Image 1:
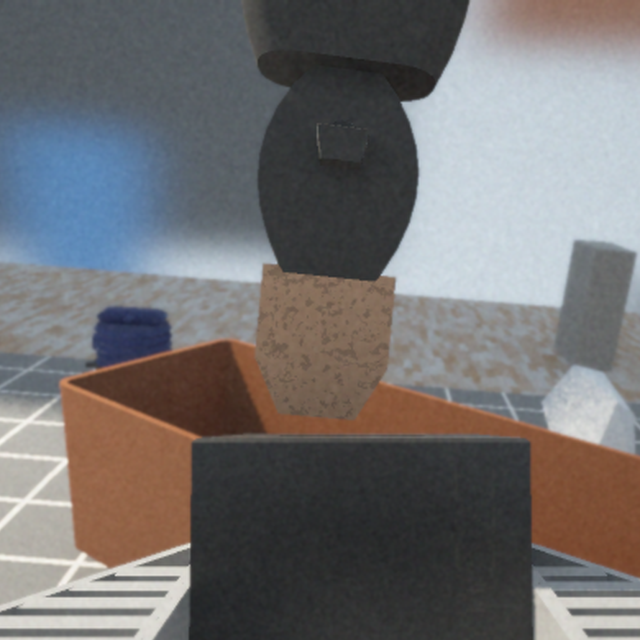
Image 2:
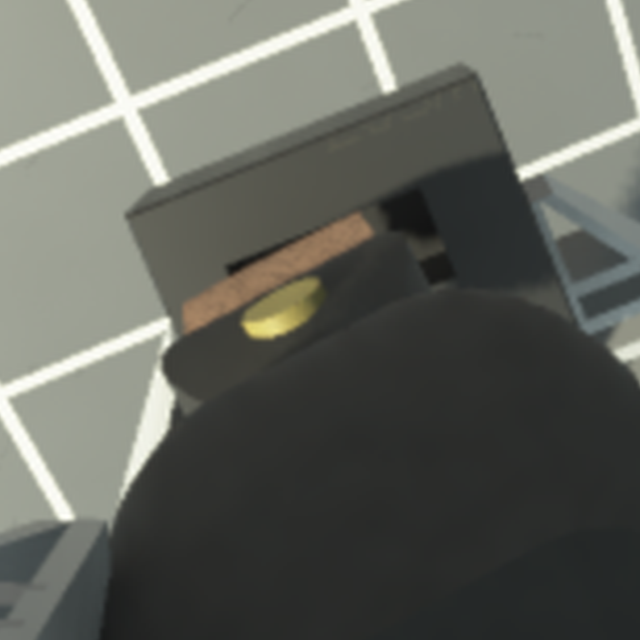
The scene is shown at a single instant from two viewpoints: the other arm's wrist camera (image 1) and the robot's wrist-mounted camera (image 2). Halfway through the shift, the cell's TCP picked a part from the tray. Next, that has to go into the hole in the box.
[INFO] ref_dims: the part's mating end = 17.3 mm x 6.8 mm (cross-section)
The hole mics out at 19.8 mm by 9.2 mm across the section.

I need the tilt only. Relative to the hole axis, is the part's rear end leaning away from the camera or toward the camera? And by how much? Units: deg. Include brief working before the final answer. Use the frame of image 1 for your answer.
If it were straight, the part would be seen about 91° from end-on
It's seen about 85° from end-on
Its rear end leans 91 - 85 = 6° toward the camera, so its tip points away from the camera
So: Toward, 6 deg
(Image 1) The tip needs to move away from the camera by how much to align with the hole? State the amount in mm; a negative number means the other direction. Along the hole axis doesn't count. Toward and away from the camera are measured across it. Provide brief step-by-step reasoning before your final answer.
Tip at [316, 415], hole at [352, 435]
Gap along the axis ≈ 2.7 mm
Pushed straight in, it lands at [316, 435]
Its miss has a component of 0.3 px away from the camera
Scale that way ≈ 0.12 px/mm
Offset = 0.3 / 0.12 = 2.5 mm
So: -2.5
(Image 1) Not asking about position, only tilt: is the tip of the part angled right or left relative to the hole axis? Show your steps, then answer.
Tip at [316, 415]
50 mm back along its center line: [350, 40]
If it were straight, that would be at [317, 57]
The difference has a component of 32.9 px right
At about 7.36 px/mm, that's 32.9 / 7.36 = 4.5 mm
Its rear end leans asin(4.5 / 50) = 5° that way, so its tip points left
So: Left
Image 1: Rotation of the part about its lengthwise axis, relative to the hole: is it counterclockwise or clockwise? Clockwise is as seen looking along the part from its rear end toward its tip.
Counterclockwise
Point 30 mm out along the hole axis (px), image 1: [352, 212]
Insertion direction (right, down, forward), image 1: [0.00, 1.00, -0.05]
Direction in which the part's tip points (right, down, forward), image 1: [-0.09, 0.99, 0.05]
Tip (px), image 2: [281, 273]
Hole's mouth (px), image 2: [340, 271]
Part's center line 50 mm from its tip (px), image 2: [350, 450]
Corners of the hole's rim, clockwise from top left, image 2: [224, 266], [420, 187], [456, 276], [262, 355]
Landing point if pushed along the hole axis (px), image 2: [282, 268]
